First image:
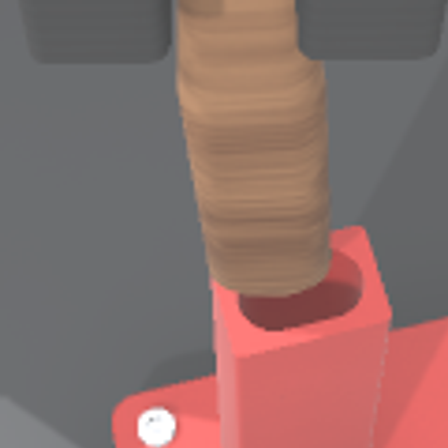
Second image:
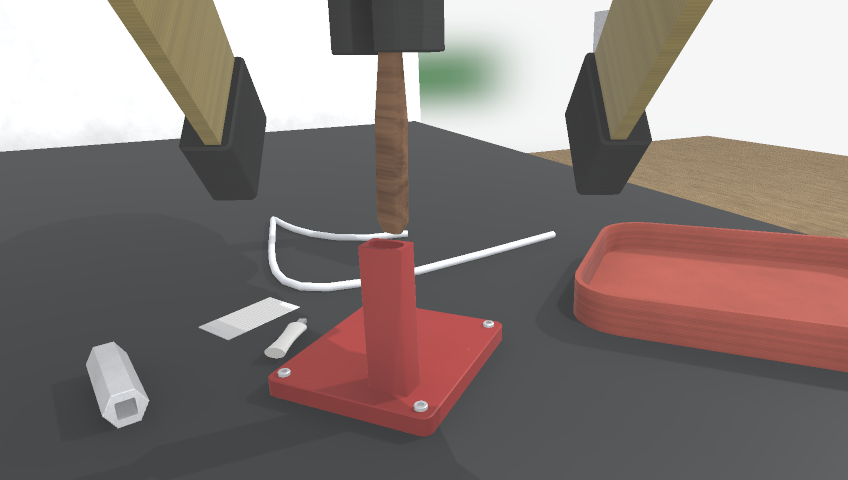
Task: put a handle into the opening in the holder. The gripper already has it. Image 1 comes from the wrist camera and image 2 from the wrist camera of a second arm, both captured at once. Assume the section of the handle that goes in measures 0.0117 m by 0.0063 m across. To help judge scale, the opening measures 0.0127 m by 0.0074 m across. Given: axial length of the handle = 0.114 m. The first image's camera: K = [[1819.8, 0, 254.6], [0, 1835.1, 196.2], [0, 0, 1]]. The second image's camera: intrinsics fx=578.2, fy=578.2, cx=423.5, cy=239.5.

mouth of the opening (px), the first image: [300, 289]
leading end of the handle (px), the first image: [271, 277]
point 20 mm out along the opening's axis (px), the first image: [304, 197]
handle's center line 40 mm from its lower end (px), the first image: [249, 63]
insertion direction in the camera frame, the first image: [0.00, 0.45, 0.89]
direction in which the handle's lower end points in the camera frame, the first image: [0.05, 0.44, 0.89]
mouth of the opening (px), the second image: [385, 244]
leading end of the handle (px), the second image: [392, 231]
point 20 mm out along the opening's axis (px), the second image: [382, 186]
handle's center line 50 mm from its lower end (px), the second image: [390, 75]
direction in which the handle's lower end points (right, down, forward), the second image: [0.00, 0.95, 0.32]
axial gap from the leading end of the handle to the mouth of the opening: 5 mm
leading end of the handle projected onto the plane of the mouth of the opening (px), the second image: [393, 245]
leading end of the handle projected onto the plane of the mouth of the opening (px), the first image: [271, 297]
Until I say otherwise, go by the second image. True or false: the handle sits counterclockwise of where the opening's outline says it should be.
False.
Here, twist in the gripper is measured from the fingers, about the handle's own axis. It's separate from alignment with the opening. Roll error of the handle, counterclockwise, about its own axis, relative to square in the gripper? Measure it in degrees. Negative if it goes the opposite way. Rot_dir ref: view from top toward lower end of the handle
0.8
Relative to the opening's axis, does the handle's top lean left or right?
right
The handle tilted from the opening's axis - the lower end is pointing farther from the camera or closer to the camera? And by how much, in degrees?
farther, 1.5 degrees
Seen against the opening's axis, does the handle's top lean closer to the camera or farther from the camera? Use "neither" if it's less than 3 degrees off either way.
neither
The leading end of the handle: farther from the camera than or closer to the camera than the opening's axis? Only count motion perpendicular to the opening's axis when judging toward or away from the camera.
closer
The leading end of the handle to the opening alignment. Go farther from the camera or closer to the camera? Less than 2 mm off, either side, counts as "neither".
neither
